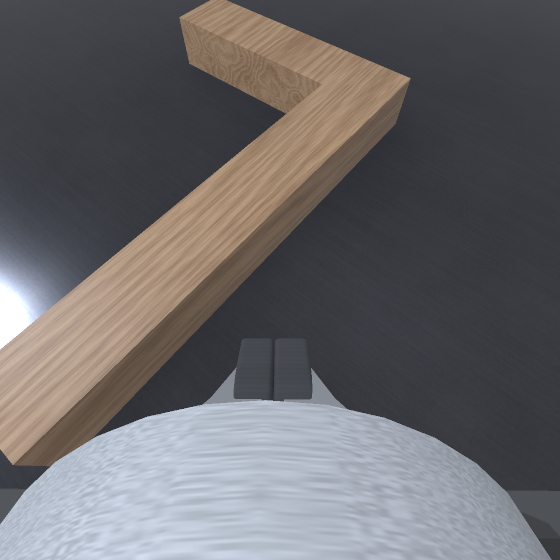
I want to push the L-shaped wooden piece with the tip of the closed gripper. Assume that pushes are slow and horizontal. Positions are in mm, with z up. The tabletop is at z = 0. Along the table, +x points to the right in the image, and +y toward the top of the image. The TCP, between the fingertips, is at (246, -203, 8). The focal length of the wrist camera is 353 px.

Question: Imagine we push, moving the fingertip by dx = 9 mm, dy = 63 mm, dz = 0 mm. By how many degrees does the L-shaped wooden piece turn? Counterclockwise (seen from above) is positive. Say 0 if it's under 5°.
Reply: 0

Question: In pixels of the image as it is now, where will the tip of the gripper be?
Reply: (300, 179)

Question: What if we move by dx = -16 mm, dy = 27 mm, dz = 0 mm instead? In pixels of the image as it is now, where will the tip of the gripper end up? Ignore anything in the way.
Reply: (222, 268)

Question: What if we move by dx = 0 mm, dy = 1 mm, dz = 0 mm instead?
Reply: (274, 353)

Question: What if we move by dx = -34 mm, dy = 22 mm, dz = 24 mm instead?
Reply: (125, 233)

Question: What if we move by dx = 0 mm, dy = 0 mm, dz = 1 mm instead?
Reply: (274, 357)

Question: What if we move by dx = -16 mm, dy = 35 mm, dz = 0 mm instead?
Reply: (223, 246)
